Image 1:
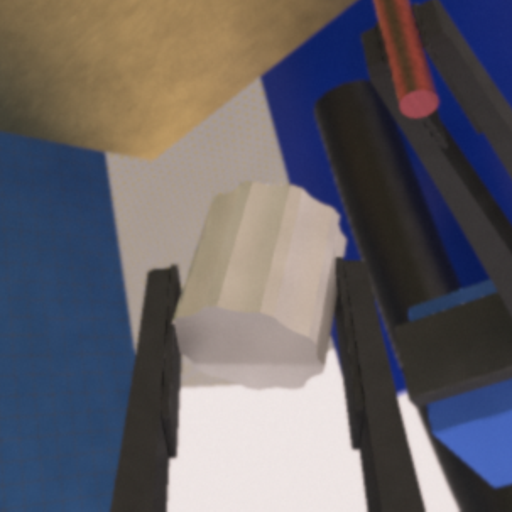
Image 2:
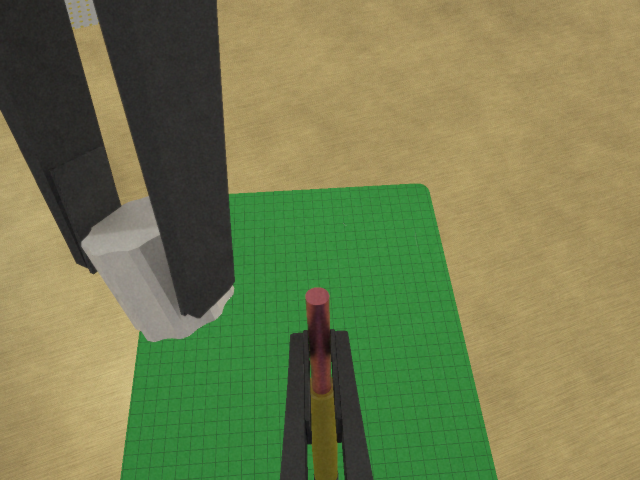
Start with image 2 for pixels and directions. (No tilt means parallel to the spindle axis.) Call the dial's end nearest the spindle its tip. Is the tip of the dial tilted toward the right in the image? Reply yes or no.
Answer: yes
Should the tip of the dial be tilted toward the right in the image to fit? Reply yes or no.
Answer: no
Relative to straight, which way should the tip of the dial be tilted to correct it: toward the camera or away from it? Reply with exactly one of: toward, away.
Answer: away
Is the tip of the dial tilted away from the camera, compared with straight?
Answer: No
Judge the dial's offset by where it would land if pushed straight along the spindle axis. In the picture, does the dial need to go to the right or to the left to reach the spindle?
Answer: It needs to go to the right.
